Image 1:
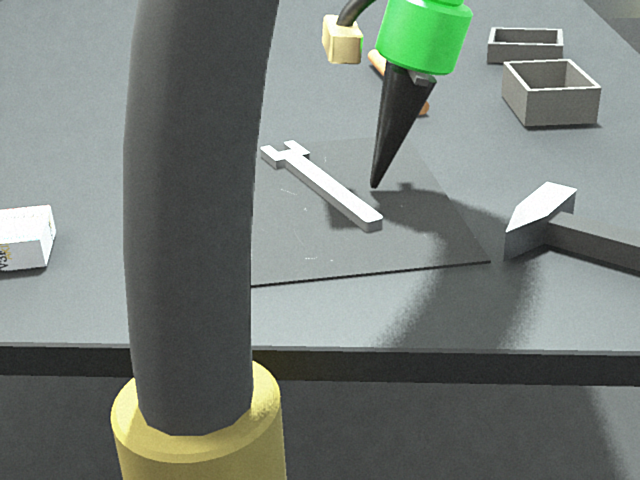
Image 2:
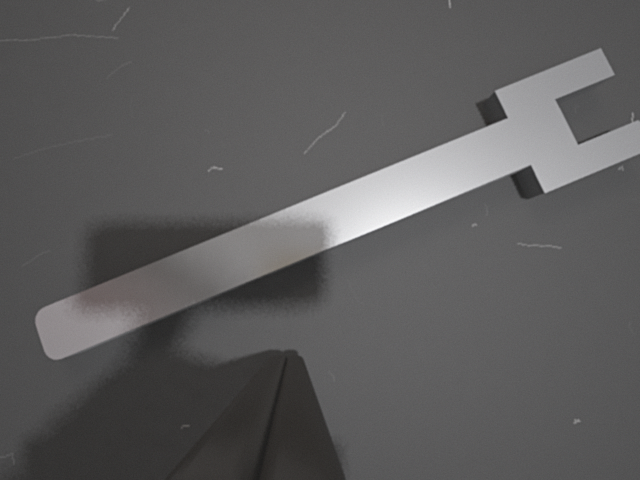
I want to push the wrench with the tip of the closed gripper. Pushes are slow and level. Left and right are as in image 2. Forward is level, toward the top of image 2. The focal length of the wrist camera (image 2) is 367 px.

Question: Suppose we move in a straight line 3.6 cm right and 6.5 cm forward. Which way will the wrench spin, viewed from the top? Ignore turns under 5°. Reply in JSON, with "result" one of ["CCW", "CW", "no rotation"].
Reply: {"result": "no rotation"}

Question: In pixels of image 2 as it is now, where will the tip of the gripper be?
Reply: (403, 151)

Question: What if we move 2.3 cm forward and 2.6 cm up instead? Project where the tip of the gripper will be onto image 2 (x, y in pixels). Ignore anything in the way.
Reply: (277, 285)

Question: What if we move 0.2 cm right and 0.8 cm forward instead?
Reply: (293, 335)

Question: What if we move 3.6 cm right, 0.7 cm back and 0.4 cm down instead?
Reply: (405, 383)

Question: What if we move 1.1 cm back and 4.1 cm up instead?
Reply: (265, 471)

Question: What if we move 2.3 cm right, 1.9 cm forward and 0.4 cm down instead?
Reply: (362, 295)
